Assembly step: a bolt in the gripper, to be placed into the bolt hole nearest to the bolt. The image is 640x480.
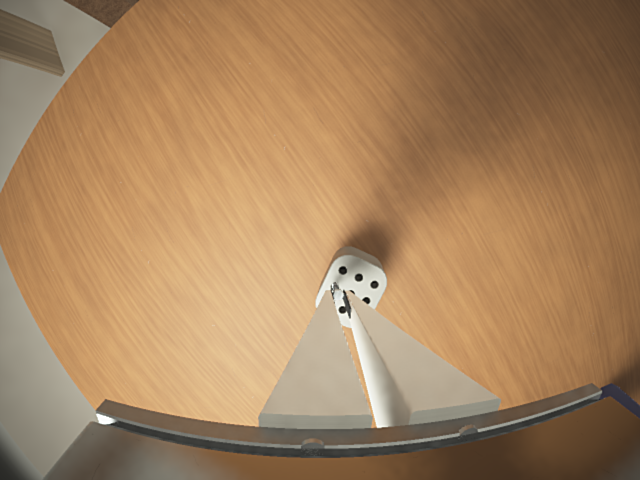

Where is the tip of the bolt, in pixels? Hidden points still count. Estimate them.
(335, 284)
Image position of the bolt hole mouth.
(334, 287)
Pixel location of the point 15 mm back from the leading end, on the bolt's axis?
(337, 292)
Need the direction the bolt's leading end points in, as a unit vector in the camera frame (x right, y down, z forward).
[-0.04, -0.15, 0.99]
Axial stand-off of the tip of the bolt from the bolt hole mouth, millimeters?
3 mm
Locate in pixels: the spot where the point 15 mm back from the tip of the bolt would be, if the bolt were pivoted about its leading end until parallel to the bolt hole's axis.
(334, 292)
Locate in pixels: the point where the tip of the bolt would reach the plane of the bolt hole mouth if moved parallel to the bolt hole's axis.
(335, 283)
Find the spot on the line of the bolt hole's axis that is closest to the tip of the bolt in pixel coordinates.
(334, 288)
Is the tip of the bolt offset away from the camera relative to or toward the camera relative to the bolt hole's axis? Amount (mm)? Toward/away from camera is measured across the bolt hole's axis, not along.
2 mm toward
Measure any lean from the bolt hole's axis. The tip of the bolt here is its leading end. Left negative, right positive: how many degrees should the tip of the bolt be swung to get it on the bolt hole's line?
7.2°
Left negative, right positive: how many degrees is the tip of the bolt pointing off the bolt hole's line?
-7.2°
